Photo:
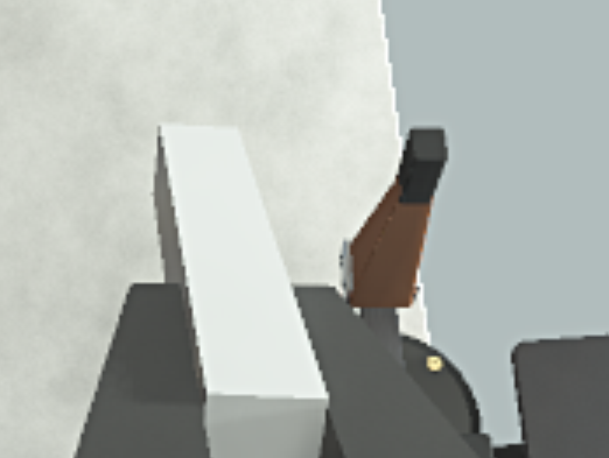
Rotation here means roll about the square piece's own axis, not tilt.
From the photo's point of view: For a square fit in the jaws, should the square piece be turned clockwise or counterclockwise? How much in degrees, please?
3° counterclockwise
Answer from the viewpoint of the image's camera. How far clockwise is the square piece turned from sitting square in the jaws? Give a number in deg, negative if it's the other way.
3
